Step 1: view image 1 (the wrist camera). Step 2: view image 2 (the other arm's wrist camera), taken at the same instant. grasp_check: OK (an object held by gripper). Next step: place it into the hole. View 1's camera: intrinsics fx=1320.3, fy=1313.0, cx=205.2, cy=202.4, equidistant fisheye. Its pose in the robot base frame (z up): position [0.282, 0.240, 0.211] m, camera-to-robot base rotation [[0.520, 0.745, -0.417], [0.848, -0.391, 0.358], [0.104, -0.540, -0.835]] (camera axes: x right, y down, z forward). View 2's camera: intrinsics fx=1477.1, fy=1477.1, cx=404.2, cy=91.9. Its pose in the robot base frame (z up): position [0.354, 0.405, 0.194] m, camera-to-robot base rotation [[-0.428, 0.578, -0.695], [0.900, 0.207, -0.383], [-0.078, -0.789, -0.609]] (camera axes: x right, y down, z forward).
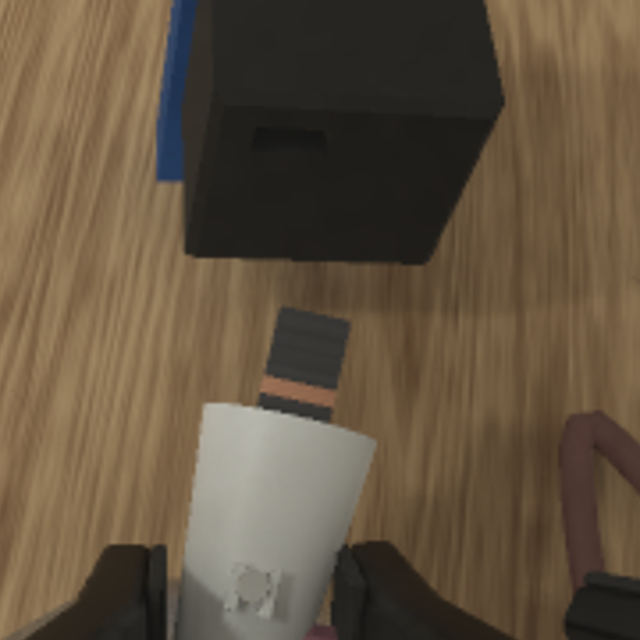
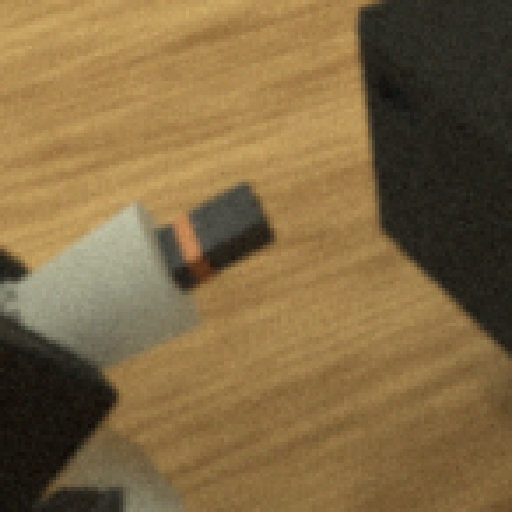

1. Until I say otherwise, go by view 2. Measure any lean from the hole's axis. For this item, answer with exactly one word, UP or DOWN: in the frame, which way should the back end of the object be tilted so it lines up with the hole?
UP
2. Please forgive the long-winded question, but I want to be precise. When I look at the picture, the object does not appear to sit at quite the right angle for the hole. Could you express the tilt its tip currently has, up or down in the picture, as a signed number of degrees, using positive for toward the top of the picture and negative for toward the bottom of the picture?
+4°
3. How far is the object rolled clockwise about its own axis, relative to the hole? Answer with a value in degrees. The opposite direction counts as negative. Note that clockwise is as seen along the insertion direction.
-6
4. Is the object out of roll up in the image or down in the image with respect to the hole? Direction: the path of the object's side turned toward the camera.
up
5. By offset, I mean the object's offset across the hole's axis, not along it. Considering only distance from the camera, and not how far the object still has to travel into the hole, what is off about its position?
It is too far from the camera
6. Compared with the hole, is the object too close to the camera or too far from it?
Too far
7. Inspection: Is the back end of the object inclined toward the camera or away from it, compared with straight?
The back end is inclined 21° away from the camera.
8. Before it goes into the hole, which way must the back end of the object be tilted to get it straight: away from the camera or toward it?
The back end must be tilted 21° toward the camera.
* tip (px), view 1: [314, 316]
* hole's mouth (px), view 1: [291, 141]
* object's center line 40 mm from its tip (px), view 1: [248, 605]
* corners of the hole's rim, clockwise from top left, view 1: [255, 127], [333, 131], [326, 155], [249, 152]
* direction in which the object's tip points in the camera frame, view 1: [0.23, -0.93, 0.28]
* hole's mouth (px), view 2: [399, 102]
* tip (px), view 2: [262, 209]
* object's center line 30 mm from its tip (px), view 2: [75, 315]
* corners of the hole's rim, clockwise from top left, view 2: [376, 68], [419, 104], [422, 136], [380, 100]
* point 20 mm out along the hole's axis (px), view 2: [282, 158]
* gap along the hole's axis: 26 mm
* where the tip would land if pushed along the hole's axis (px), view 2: [411, 135]
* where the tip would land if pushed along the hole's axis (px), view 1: [303, 161]
